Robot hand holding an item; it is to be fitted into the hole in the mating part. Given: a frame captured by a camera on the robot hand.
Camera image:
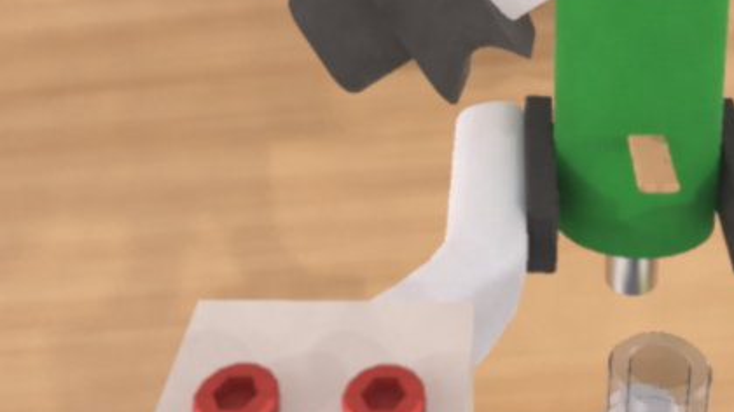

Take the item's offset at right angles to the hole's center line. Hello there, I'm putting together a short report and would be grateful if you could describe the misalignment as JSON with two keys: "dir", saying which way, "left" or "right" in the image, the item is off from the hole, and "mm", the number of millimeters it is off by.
{"dir": "left", "mm": 2.9}

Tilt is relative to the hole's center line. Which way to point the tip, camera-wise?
Away from the camera.

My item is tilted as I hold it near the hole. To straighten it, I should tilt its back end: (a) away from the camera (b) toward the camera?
b

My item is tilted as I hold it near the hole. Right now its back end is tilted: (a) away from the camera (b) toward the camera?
a

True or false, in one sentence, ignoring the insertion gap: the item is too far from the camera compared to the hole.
True, it is too far from the camera.

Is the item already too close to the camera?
No

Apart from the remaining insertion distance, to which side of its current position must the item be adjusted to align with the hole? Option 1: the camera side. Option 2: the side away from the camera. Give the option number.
1
